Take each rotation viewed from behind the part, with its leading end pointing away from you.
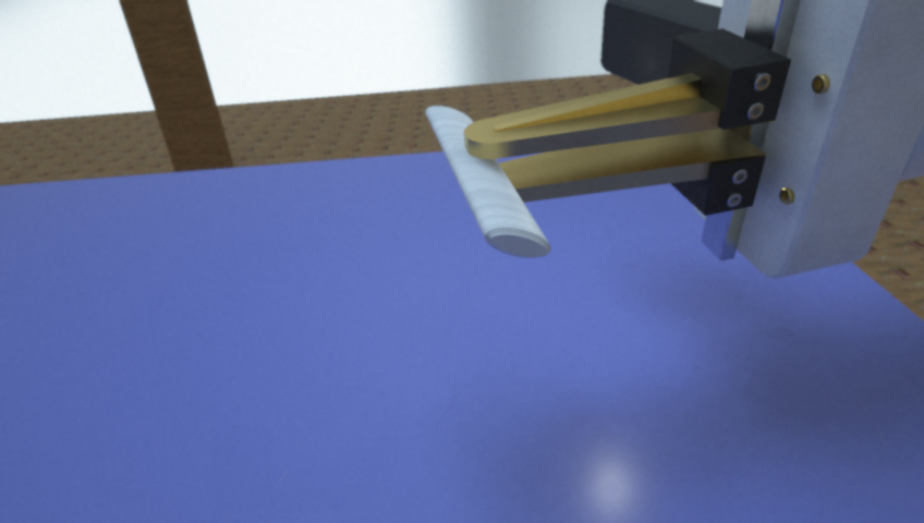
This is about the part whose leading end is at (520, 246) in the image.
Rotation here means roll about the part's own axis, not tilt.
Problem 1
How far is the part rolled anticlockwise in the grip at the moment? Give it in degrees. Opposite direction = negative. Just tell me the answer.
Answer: 30

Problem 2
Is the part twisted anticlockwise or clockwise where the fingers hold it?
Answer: Anticlockwise
